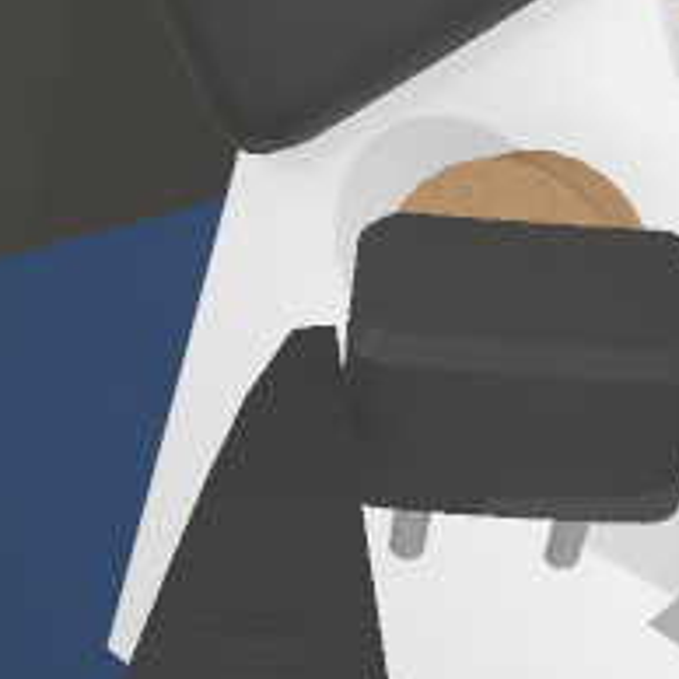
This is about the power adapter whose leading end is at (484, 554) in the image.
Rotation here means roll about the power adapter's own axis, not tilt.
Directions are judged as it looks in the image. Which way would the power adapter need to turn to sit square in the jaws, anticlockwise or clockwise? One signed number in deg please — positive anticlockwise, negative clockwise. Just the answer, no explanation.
8.0
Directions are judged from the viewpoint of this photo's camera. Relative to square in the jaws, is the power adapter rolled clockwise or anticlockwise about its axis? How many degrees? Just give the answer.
Clockwise, 8.0°
